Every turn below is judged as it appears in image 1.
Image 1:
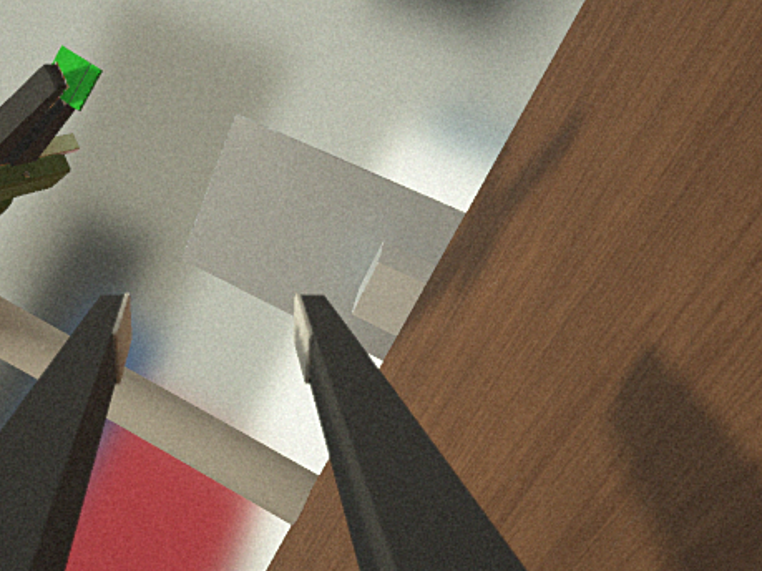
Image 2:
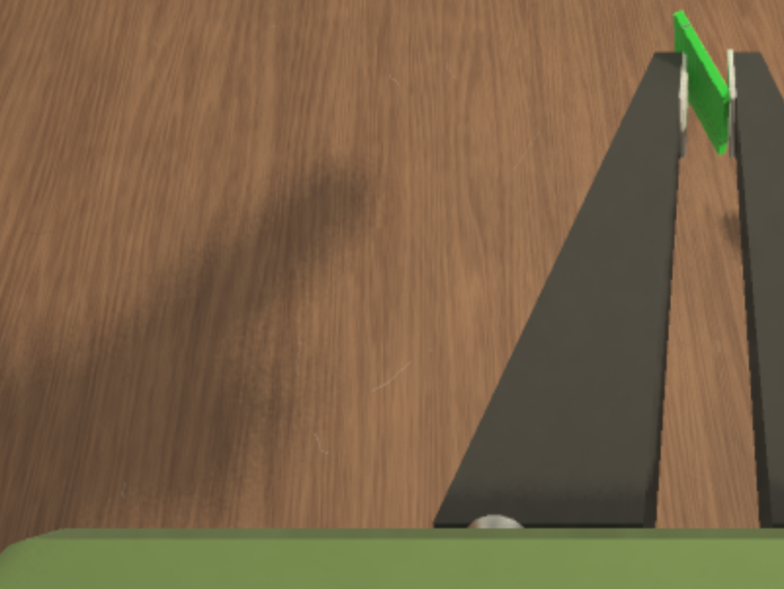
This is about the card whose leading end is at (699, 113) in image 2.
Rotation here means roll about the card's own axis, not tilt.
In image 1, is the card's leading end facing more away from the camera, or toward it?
Toward

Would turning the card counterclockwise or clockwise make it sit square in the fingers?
Counterclockwise

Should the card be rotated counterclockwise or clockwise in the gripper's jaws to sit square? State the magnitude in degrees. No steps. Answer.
28° counterclockwise
